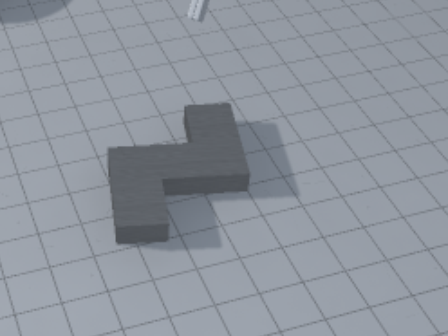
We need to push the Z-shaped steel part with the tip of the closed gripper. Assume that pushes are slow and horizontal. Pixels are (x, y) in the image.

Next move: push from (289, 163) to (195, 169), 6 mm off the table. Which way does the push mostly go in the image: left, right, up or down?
left

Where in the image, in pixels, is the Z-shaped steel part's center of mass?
(177, 169)

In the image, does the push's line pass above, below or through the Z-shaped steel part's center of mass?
Through it

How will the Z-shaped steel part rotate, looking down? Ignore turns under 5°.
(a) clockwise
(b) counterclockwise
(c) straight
c
